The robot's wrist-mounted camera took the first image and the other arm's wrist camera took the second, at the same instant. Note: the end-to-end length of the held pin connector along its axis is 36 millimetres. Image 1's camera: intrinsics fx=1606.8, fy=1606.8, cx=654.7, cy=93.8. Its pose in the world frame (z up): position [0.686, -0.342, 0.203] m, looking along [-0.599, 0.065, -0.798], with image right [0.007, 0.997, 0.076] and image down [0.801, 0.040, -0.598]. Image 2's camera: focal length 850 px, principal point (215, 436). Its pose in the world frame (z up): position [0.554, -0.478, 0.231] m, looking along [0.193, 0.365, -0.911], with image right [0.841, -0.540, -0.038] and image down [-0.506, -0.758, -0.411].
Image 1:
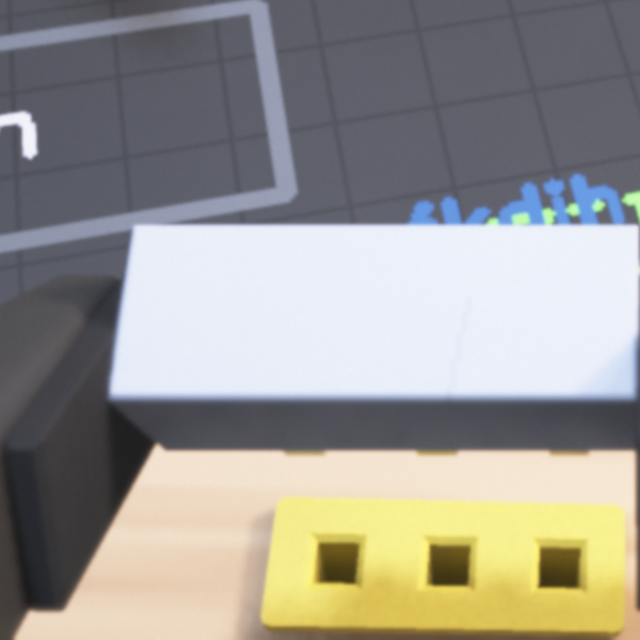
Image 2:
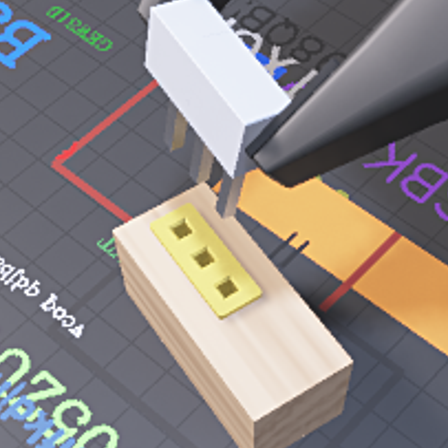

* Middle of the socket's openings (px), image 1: (448, 563)
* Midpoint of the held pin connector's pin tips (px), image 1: (439, 436)
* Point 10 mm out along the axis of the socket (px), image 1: (445, 527)
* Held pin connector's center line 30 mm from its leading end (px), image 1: (390, 334)
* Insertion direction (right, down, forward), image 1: [-0.08, 0.60, 0.80]
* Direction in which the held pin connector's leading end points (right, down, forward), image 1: [0.00, 0.44, 0.90]
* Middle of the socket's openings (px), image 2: (204, 257)
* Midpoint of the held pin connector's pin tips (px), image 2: (198, 177)
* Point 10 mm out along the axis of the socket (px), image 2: (202, 235)
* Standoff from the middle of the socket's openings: 32.7 mm
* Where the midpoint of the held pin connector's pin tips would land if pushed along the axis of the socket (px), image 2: (205, 256)
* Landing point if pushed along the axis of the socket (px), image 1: (448, 566)
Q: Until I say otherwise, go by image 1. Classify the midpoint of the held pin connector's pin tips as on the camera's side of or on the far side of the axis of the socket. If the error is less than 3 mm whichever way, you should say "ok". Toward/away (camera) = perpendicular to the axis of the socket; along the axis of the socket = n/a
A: ok
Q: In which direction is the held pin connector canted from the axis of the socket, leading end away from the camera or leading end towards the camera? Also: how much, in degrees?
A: Away, 9.7°
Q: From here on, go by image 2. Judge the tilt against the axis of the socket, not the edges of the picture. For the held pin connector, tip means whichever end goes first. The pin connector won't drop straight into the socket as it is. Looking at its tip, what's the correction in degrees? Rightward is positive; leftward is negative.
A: +11.2°
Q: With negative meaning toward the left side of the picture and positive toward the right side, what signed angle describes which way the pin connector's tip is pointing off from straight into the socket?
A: -11.2°
